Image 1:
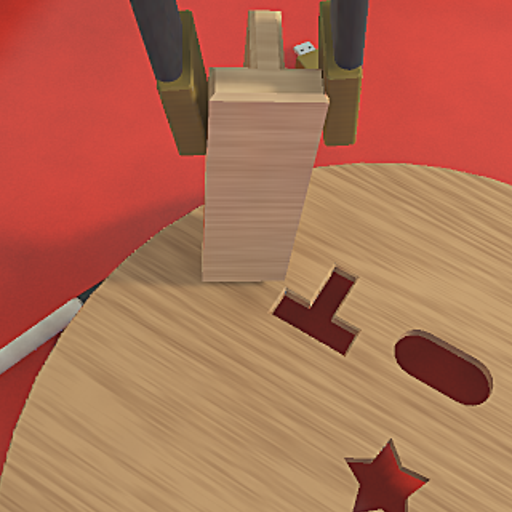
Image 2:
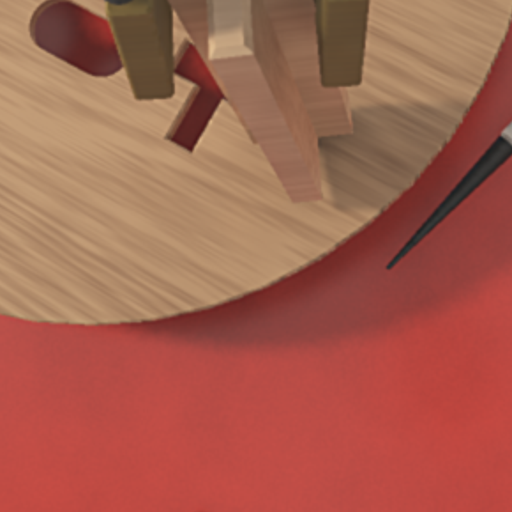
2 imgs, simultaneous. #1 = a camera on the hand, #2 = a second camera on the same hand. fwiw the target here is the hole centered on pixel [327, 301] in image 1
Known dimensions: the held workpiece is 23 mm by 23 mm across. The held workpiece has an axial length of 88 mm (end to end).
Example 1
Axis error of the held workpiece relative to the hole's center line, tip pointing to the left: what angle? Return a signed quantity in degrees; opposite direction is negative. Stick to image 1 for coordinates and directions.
2

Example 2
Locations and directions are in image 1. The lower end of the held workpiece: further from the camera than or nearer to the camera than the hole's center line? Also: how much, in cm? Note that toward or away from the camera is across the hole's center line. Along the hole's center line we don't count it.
1.05 cm further

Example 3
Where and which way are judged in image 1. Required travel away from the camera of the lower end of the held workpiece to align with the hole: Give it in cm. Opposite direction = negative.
-1.05

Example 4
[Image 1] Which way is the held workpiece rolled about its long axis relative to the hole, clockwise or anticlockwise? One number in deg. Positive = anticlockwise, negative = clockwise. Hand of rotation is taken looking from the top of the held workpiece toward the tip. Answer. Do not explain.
34

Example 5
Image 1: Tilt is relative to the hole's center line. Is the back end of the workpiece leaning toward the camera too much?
Yes

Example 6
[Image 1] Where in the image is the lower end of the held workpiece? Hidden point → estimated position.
(242, 246)

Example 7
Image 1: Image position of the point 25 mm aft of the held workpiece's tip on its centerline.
(247, 204)

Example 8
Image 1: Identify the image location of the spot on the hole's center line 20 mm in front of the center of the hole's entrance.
(337, 265)

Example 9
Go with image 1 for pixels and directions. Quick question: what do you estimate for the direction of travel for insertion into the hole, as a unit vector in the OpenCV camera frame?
[-0.09, 0.60, 0.80]

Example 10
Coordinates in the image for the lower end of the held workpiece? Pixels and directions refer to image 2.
(304, 154)

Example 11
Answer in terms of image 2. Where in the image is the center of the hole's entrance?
(203, 102)

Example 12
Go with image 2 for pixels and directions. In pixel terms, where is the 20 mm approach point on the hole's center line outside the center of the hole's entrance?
(183, 80)

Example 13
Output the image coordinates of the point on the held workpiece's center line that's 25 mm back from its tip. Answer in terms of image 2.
(288, 118)

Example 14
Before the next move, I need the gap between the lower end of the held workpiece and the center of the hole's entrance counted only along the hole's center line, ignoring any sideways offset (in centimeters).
0.40

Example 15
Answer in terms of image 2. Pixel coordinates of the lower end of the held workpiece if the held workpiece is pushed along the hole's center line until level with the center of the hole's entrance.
(306, 157)

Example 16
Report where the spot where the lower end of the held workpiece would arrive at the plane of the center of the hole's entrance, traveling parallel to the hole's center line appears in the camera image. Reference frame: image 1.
(241, 253)

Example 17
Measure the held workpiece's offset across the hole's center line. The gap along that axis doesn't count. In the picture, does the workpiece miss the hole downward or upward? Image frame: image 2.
It misses downward in the picture.
